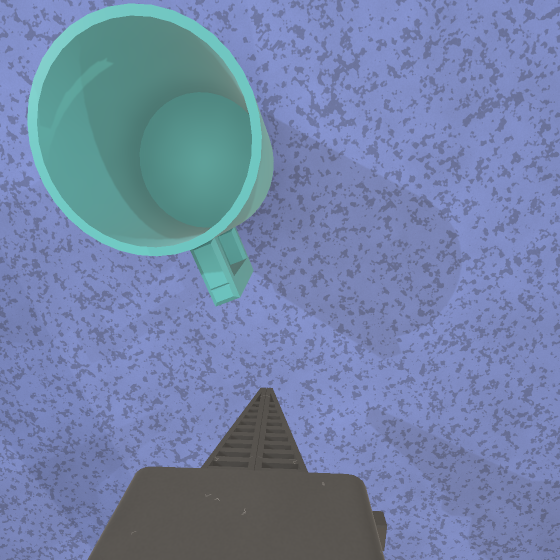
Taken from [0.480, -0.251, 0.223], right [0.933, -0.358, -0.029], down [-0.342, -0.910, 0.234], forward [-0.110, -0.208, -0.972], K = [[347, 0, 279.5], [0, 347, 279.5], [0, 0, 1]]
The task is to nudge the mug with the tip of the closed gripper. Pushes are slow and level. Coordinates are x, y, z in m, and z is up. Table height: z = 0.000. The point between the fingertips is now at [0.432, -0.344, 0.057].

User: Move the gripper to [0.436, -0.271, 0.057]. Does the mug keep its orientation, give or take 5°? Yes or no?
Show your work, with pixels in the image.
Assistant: The push goes from [266, 396] to [220, 268].
In the image, it goes mostly up.
The center of mass is at [191, 167]. Projected to the push's height, it's at [180, 164].
The push's line passes through the center of mass.
Pushing up, through the center of mass, slides it with almost no turn.
Answer: Yes

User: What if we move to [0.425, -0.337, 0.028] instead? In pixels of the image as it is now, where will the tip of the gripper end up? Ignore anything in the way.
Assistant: [254, 363]

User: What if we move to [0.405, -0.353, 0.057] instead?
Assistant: [227, 425]

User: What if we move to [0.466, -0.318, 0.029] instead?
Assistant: [307, 313]
